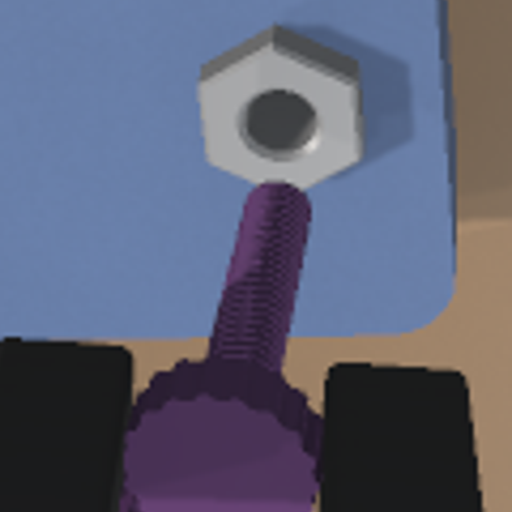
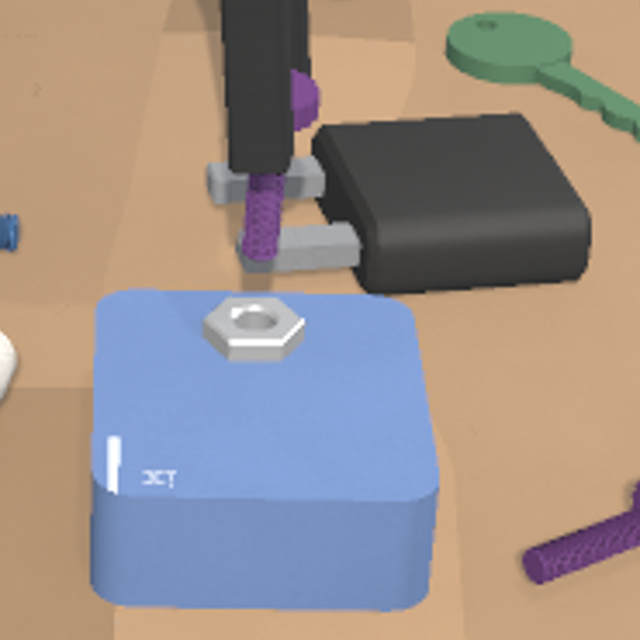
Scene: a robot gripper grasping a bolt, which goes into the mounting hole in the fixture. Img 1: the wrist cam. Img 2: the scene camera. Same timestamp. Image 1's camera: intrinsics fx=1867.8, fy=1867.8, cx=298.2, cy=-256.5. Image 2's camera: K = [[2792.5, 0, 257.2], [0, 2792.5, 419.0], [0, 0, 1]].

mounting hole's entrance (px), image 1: x=280, y=125
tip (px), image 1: x=279, y=207
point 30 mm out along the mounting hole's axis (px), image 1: x=233, y=404
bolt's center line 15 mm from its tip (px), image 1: x=245, y=355
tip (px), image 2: x=259, y=252
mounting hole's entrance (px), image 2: x=254, y=318
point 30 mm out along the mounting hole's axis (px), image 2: x=265, y=120
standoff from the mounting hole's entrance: 10 mm
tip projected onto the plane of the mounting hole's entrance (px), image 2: x=256, y=315
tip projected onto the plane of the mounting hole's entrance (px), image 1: x=291, y=128
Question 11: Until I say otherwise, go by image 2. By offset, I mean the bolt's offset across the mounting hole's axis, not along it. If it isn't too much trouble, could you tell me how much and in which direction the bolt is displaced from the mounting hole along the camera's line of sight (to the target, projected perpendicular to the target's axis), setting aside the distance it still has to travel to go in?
1 mm away from the camera
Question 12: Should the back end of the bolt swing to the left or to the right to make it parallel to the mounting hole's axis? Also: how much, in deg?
2 deg left
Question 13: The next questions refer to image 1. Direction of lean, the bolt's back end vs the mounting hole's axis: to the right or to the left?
left
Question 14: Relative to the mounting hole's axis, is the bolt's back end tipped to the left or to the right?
left
